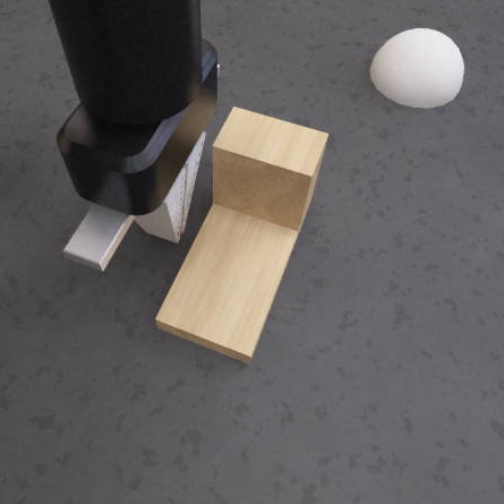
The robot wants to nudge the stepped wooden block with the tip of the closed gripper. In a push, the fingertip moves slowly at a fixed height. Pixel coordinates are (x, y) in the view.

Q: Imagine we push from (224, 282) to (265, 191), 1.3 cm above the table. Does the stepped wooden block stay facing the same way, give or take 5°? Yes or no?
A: Yes
